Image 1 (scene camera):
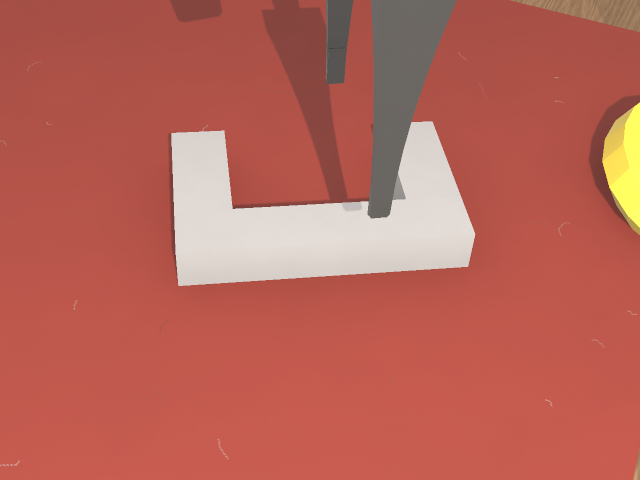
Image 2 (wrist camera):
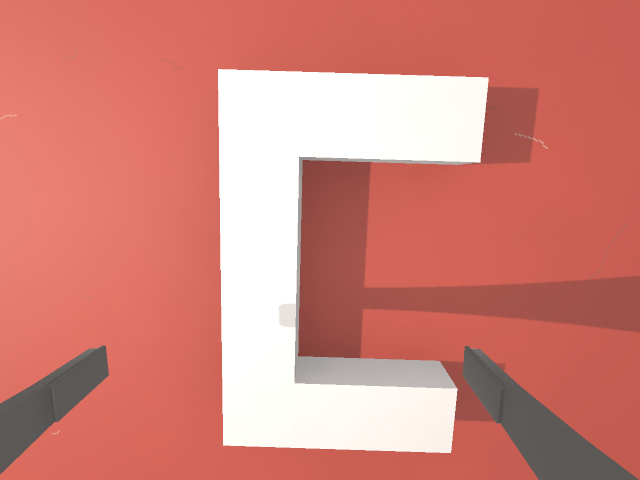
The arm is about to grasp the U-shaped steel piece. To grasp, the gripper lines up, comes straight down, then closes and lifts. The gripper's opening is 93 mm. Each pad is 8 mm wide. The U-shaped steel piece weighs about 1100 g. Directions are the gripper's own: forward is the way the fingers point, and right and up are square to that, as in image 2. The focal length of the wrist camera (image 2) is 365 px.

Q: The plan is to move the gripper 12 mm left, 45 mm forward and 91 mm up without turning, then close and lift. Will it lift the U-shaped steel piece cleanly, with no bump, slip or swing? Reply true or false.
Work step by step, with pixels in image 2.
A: Open fingertips: (123, 48) and (394, 47)
Their height above the table: 10 mm
Way in: clear.
Between the pads: nothing. They close 6 mm to the side of it.
Answer: false
